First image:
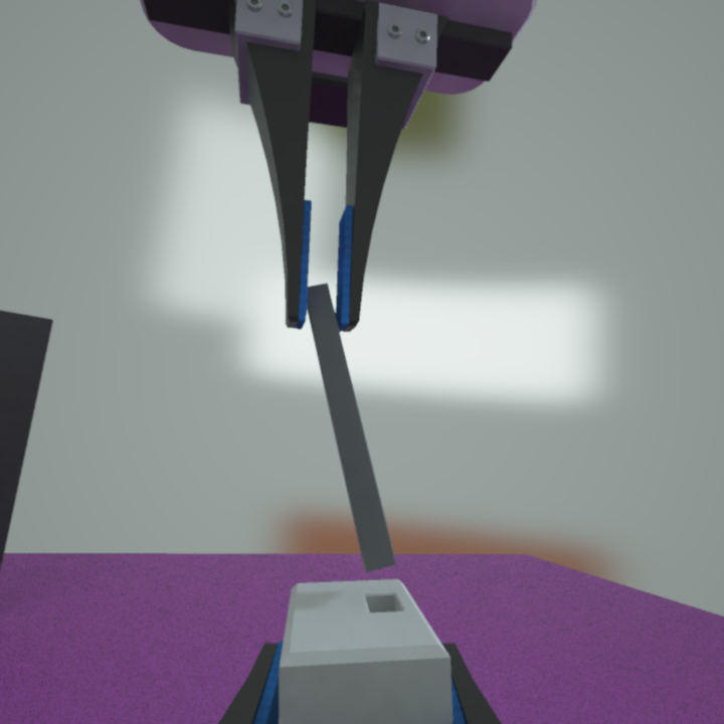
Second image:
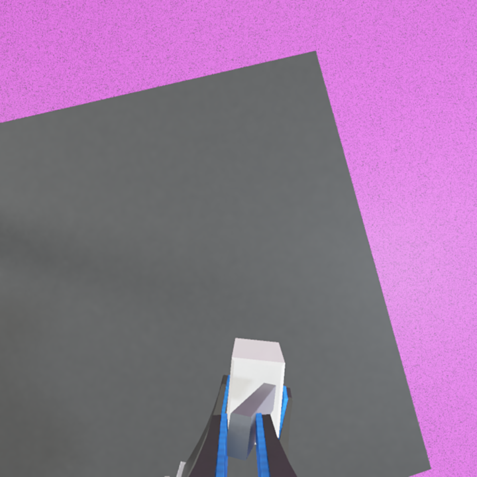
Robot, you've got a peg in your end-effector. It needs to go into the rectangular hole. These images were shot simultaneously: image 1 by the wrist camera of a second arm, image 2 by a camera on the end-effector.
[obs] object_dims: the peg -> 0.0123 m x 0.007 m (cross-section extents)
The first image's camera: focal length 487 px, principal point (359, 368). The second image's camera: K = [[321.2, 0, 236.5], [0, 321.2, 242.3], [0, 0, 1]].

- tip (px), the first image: (380, 568)
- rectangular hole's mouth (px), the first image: (383, 602)
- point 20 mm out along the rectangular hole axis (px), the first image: (381, 512)
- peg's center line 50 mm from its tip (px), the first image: (335, 378)
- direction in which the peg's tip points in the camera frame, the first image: [0.23, 0.91, -0.35]
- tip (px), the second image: (268, 395)
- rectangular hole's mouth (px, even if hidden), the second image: (267, 398)
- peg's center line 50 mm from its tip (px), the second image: (252, 416)
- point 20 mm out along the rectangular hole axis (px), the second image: (269, 416)
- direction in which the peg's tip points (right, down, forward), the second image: [0.22, 0.28, 0.94]
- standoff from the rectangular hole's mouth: 6 mm
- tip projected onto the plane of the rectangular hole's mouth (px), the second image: (267, 390)
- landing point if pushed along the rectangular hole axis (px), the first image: (380, 596)

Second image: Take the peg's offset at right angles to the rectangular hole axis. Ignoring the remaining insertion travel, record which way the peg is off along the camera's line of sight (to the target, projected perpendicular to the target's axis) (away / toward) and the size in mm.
Toward, 4 mm

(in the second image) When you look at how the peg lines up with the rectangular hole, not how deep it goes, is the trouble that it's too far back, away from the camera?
No

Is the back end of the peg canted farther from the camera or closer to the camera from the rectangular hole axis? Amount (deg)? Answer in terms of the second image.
closer, 16°

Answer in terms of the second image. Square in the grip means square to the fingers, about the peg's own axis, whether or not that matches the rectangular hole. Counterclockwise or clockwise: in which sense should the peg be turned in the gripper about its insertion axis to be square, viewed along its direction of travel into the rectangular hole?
Counterclockwise

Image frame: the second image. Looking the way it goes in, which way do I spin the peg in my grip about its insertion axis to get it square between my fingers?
Counterclockwise

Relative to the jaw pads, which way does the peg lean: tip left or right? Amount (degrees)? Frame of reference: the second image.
right, 12°

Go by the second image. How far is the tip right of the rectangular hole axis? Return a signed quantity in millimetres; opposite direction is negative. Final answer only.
1

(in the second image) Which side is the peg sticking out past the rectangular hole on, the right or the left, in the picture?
right

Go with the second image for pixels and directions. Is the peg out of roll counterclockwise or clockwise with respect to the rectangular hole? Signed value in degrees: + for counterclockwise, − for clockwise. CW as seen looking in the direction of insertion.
-2

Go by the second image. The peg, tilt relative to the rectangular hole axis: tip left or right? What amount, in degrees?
right, 8°

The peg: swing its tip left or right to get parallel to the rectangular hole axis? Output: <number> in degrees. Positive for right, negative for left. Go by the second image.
-8

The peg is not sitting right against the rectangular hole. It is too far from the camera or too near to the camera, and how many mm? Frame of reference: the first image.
Too far from the camera, by 4 mm.

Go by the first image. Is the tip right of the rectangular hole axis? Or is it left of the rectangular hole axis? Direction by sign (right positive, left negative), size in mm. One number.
-1
